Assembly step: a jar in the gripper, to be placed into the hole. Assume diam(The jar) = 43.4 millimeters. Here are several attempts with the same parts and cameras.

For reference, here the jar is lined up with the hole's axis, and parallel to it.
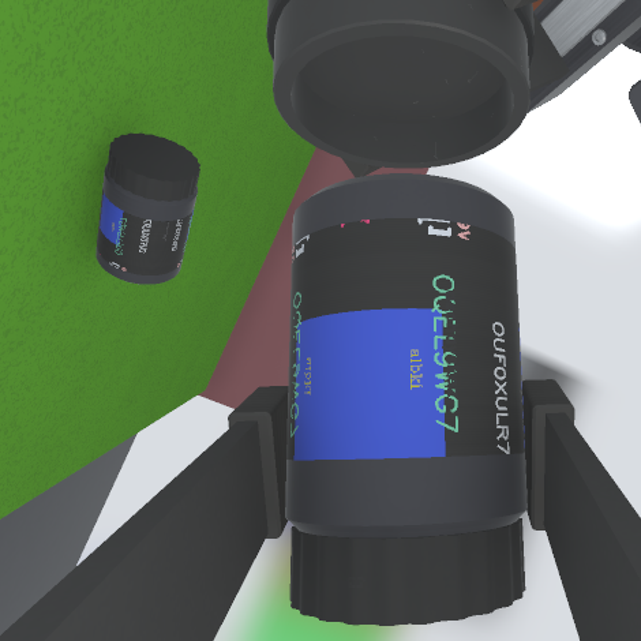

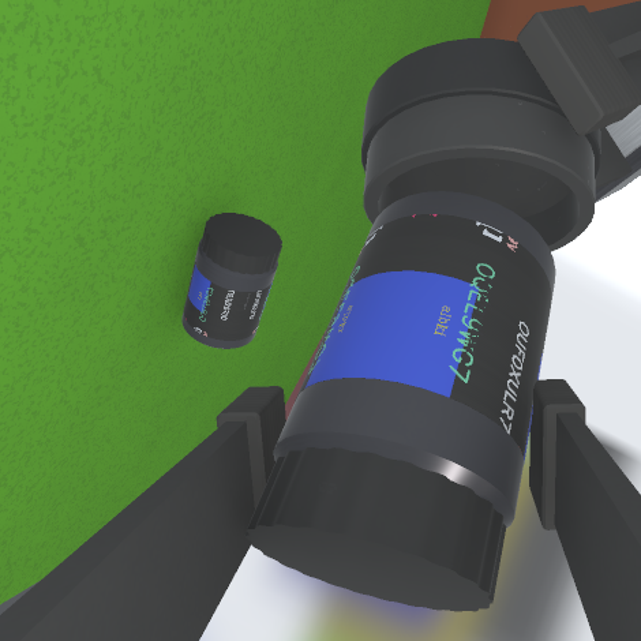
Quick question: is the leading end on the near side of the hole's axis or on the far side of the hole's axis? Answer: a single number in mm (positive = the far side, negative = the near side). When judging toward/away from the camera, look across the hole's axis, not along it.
4.2
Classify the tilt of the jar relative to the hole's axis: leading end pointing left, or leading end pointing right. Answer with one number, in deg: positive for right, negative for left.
10
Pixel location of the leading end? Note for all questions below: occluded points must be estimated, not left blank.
(462, 260)
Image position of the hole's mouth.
(478, 216)

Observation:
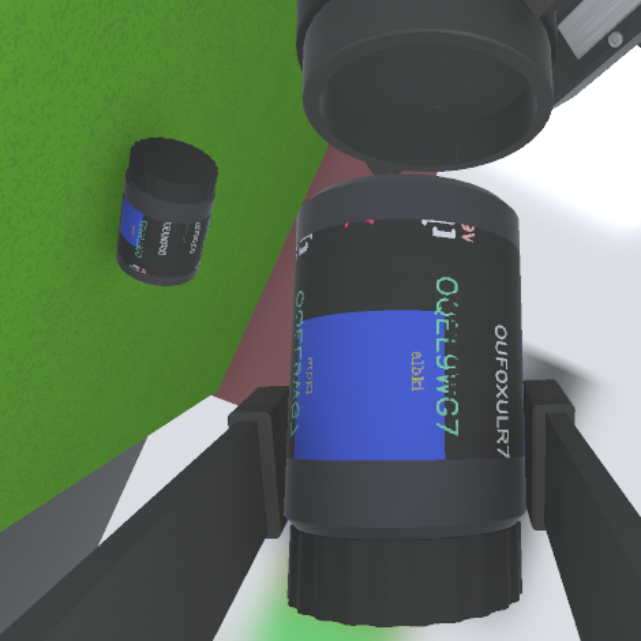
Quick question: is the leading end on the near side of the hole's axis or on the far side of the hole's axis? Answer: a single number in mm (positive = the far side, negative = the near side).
-2.7
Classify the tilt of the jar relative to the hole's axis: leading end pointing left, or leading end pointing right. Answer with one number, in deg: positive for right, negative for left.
1
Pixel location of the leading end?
(409, 217)
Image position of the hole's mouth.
(429, 116)

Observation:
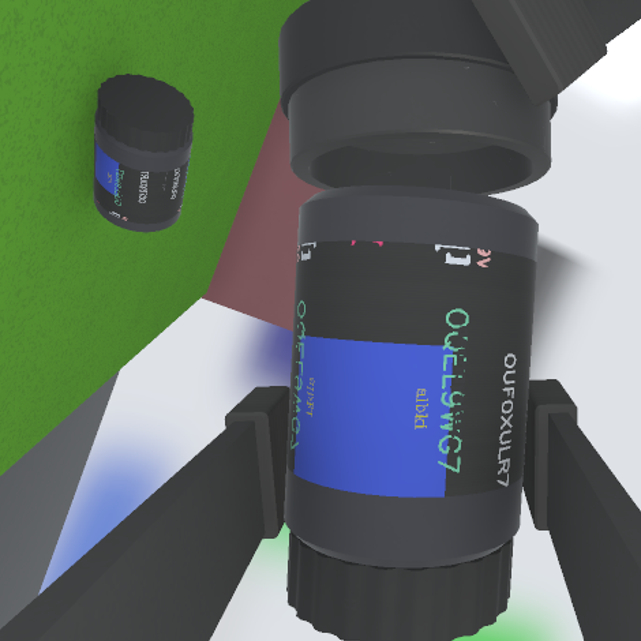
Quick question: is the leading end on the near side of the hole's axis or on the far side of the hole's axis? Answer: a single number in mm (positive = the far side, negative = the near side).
-12.1
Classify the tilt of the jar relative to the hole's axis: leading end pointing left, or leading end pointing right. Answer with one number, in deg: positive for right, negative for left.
5
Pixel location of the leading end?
(421, 210)
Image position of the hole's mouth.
(422, 173)

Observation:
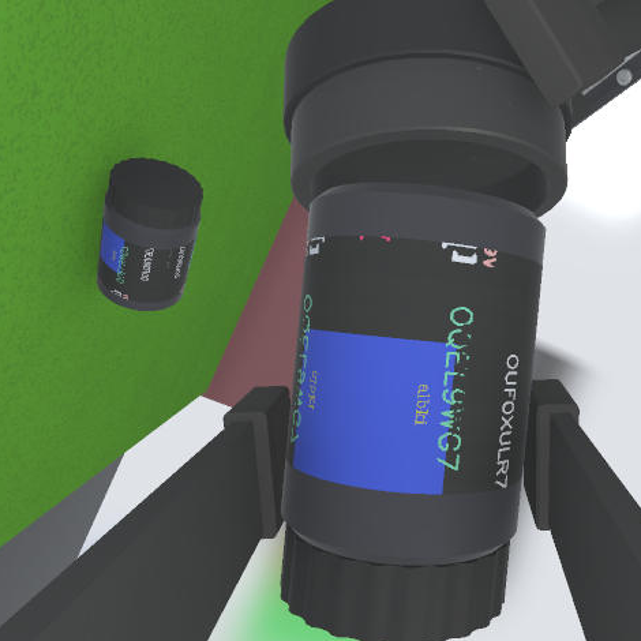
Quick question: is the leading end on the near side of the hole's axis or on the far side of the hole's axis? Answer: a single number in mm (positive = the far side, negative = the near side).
-3.3
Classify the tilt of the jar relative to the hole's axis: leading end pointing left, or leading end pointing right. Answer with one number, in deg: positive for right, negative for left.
7
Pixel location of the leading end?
(430, 211)
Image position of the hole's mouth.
(430, 197)

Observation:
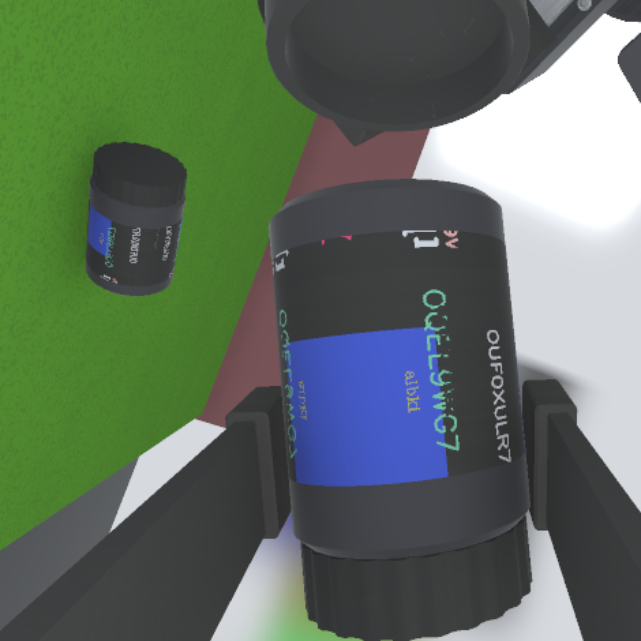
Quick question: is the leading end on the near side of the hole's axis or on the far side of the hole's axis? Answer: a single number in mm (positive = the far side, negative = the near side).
-0.2
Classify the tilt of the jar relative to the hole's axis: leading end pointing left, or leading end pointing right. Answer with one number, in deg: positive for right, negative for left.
0
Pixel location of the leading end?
(387, 212)
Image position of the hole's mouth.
(401, 61)

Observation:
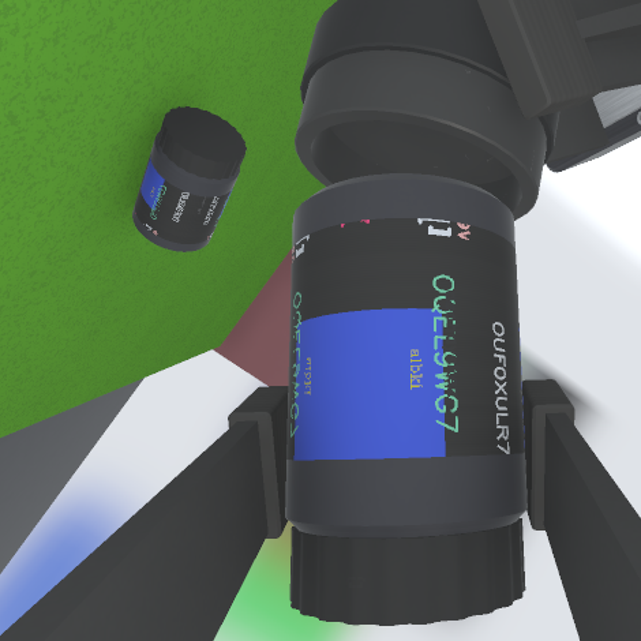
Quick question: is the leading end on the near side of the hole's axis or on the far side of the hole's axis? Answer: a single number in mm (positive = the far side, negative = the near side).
-6.3
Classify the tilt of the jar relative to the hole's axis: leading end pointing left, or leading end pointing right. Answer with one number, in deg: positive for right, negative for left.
-12
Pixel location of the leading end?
(405, 218)
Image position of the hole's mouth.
(416, 180)

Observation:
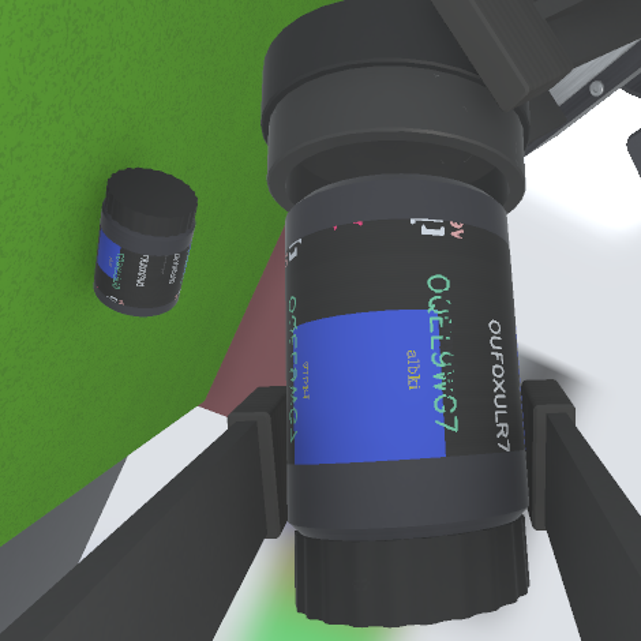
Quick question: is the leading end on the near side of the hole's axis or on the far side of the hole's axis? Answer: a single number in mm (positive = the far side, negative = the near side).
-3.1
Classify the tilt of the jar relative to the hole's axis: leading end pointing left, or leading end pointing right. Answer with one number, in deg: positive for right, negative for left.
-2
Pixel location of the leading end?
(398, 217)
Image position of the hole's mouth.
(399, 196)
